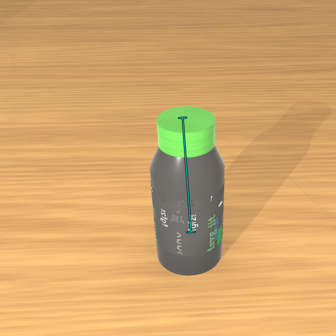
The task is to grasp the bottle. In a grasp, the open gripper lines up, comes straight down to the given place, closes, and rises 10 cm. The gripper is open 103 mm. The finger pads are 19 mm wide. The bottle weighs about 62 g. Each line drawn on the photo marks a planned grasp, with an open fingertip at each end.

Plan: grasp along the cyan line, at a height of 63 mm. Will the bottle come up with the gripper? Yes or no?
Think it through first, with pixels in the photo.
Open fingertips: (182, 117) and (190, 231)
Way in: clear.
The fingers overlap it by 24 mm from their tips.
Width at the pads: 35 mm
Once gripped, the pads press on it about 25° from head-on.
Weight: about 62 g
Center of mass: (188, 198), 1 mm horizontally from the middle of where it's gripped
The pads can hold that.
Answer: Yes
